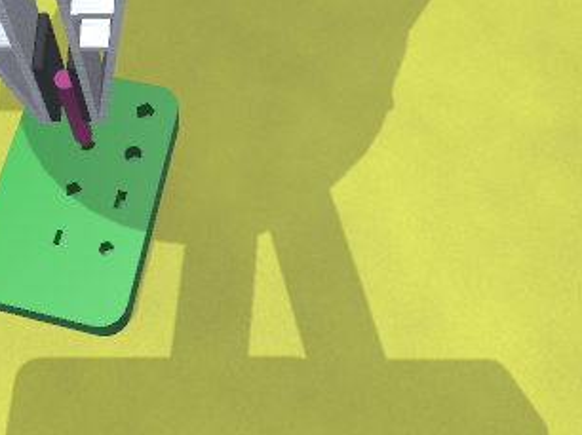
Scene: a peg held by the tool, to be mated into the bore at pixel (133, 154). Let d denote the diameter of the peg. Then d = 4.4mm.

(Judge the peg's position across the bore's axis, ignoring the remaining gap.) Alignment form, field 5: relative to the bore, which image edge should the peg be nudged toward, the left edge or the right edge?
Right edge
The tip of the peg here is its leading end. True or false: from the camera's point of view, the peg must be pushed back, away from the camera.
True
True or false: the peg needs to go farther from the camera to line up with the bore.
True
